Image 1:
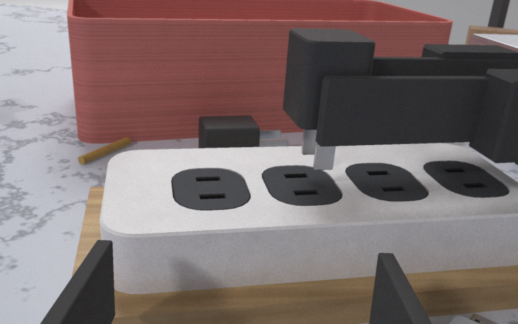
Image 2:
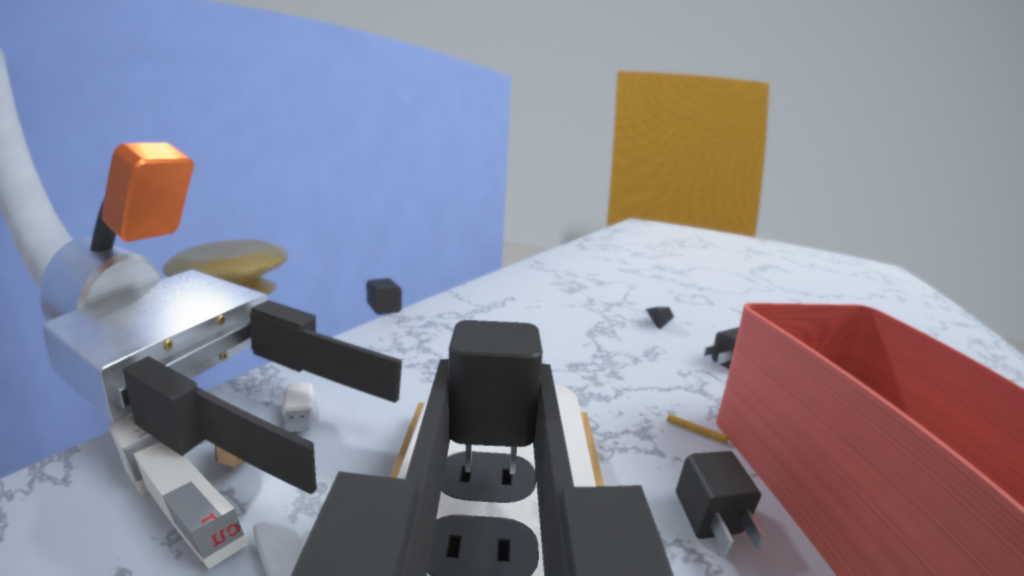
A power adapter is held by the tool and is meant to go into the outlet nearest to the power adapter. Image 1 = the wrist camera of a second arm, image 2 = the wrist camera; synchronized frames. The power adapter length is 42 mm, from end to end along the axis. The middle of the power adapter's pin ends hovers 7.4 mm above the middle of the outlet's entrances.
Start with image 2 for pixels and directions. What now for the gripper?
Shift the power adapter 1 mm left and 5 mm away from the camera. Then slide it straight in.
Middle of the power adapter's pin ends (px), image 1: [316, 161]
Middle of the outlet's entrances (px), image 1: [301, 183]
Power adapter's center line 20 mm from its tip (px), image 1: [323, 104]
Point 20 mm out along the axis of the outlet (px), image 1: [306, 127]
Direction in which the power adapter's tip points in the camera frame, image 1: [-0.06, 0.91, 0.41]
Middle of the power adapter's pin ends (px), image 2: [490, 467]
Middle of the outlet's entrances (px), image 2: [486, 475]
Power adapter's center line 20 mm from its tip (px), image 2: [493, 409]
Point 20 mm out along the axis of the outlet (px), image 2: [488, 422]
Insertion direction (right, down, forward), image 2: [-0.05, 0.96, 0.29]
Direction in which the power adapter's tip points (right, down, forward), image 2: [-0.05, 0.95, 0.29]
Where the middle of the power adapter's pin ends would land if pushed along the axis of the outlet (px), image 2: [489, 486]
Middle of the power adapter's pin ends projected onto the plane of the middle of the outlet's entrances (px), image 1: [314, 181]

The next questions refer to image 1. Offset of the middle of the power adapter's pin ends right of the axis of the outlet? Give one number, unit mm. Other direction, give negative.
+4

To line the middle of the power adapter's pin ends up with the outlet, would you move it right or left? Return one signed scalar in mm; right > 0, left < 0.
-4

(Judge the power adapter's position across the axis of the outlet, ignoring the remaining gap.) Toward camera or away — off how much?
3 mm away from the camera.
